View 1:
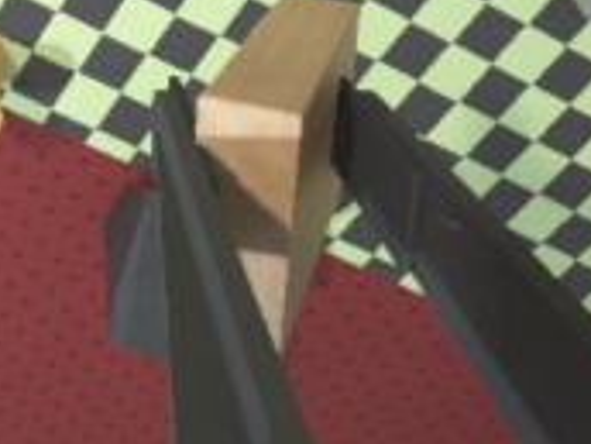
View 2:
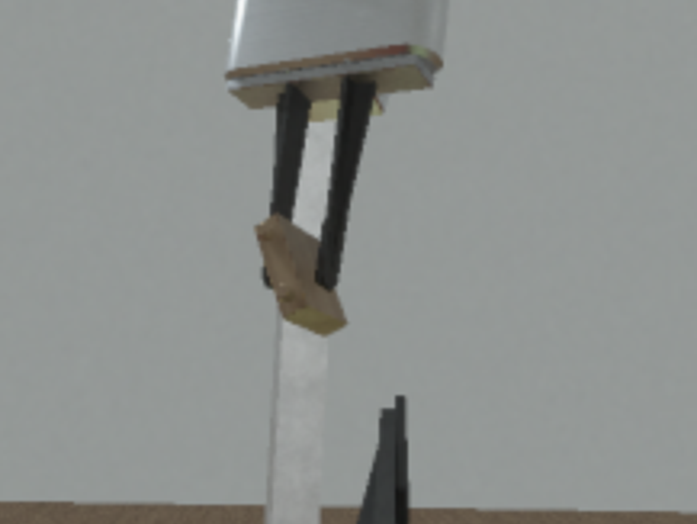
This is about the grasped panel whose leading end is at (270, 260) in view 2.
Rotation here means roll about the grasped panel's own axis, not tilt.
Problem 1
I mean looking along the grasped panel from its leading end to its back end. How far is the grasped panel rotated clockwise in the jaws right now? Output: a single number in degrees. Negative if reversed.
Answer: -28

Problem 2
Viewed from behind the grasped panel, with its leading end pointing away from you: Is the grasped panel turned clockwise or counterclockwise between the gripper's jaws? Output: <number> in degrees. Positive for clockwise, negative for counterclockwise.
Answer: 28

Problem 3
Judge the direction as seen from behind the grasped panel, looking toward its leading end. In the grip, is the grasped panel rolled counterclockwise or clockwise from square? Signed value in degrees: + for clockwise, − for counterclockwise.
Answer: 28

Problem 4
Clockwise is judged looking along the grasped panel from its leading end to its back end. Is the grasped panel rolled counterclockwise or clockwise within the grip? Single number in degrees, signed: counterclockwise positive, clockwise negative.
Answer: 28

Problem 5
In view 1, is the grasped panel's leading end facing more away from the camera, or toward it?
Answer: away

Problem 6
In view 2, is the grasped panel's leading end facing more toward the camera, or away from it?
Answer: toward
